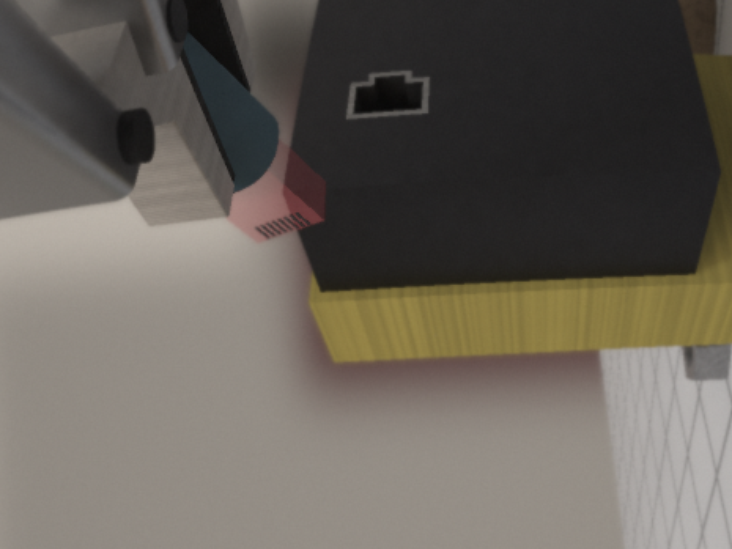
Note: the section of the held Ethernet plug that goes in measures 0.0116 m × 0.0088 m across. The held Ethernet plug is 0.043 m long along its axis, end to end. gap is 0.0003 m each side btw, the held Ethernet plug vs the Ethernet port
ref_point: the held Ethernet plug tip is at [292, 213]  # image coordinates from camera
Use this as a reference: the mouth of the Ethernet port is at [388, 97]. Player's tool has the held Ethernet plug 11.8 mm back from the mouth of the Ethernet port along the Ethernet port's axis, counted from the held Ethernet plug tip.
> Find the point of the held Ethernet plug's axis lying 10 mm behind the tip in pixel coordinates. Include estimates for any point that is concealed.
[252, 179]

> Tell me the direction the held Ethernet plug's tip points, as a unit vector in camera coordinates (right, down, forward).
[0.33, 0.33, 0.88]

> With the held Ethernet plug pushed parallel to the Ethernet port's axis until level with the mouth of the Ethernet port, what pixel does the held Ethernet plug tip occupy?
[310, 260]

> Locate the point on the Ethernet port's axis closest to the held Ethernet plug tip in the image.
[379, 48]

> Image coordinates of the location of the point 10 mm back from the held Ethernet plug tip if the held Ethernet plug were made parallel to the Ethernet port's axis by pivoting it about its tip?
[275, 168]

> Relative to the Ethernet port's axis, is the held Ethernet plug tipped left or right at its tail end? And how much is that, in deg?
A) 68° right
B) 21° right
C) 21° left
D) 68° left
C

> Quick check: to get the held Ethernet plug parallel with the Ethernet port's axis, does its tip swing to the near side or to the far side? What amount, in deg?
near side, 1°

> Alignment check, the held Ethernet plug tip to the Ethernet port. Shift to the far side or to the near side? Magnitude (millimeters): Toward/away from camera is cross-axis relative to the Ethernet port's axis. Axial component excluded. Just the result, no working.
far side, 31.0 mm
